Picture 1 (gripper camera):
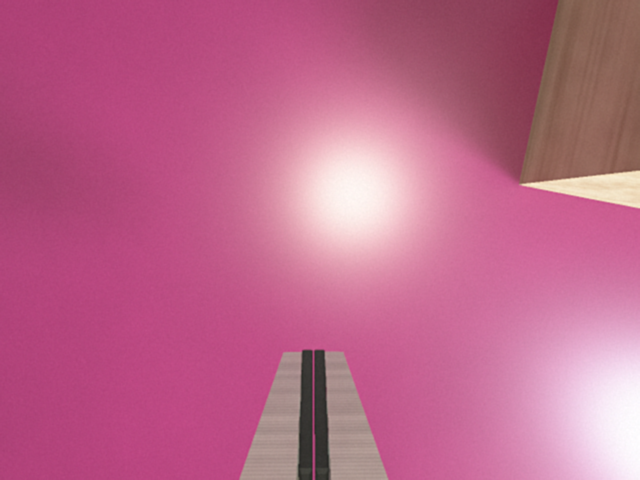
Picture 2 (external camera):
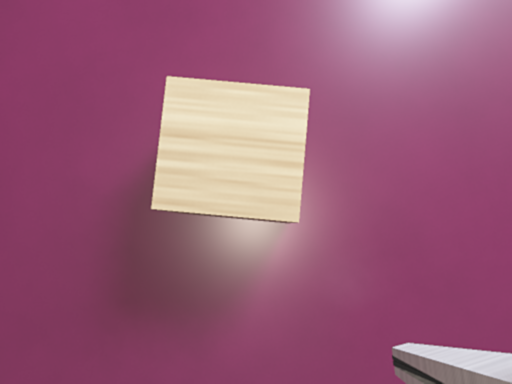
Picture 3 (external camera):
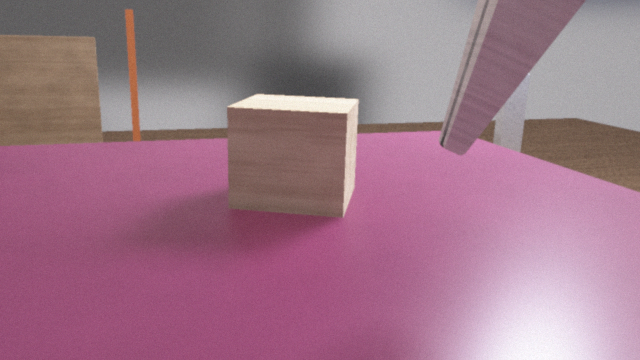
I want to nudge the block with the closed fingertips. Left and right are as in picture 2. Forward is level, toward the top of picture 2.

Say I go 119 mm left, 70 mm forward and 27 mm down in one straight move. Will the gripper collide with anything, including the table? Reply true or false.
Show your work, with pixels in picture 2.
Path of the gripper's tip: (399, 357) to (121, 185)
Height above the table: 47 mm to 20 mm
After 90 mm, a finger hits the block at (244, 217).
Answer: true
